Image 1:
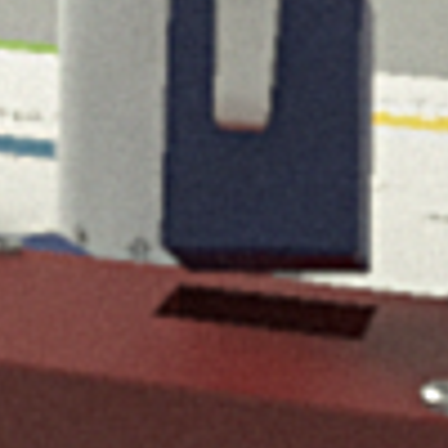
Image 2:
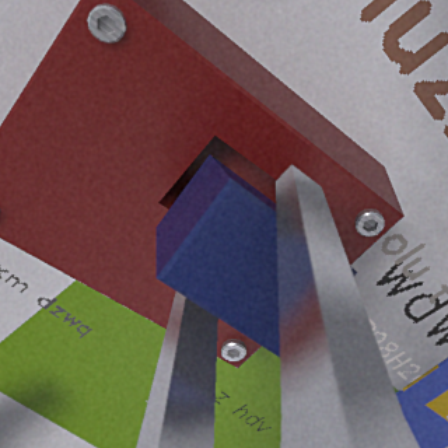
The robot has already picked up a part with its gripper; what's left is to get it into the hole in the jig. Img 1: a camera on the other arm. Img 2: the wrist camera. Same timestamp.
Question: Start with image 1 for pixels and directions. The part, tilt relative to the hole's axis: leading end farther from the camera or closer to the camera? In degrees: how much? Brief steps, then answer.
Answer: If it were straight, the part would be seen about 78° from end-on
It's seen about 99° from end-on
Its tail end leans 99 - 78 = 21° farther from the camera, so its leading end points closer to the camera
Answer: 21 degrees closer
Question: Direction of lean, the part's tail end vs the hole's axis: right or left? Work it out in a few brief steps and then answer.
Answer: Leading end at (267, 264)
10 mm back along its center line: (269, 186)
If it were straight, that would be at (272, 186)
The difference has a component of 3.9 px left
At about 8.2 px/mm, that's 3.9 / 8.2 = 0.5 mm
Its tail end leans asin(0.5 / 10) = 3° that way, so its leading end points right
Answer: Left
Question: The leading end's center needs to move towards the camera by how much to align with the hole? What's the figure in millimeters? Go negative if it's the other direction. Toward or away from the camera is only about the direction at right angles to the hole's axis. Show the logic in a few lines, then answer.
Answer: Image 1: leading end at (267, 264), hole at (265, 310)
Image 2: leading end at (232, 225), hole at (237, 205)
Let g be the gap along the axis, d the offset away from image 1's camera, and s the offset to the right in image 1
s ≈ -0.2 mm
In image 1 it looks 5.7 mm out along the axis: 0.97 g + 0.24 d = 5.7
In image 2 it looks 4.0 mm out along the axis: 0.51 g - 0.76 d + 0.41 s = 4.0
Solving: g = 6.2 mm, d = -1.2 mm
Answer: -1.2
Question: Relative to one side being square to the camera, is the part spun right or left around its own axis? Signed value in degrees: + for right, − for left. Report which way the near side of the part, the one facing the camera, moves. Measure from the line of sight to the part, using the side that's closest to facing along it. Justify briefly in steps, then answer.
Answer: Across its leading end, its midline runs from (177, 263) to (359, 266)
Square to the camera, that would run from (176, 261) to (360, 268)
So it's rolled about 8° left
Answer: -8
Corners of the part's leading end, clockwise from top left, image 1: (166, 253), (353, 255), (365, 276), (188, 273)
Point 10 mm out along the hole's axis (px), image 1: (271, 232)
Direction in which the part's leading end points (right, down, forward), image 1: [-0.07, 0.97, -0.22]
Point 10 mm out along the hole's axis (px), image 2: (236, 231)
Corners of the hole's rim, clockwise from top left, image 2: (214, 135), (314, 207), (256, 266), (158, 202)
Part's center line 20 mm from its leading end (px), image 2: (246, 250)
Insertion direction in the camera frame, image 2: [-0.06, -0.57, 0.82]
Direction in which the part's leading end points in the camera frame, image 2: [-0.22, -0.25, 0.94]
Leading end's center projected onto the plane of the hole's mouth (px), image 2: (233, 209)
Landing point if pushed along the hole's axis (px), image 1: (264, 312)
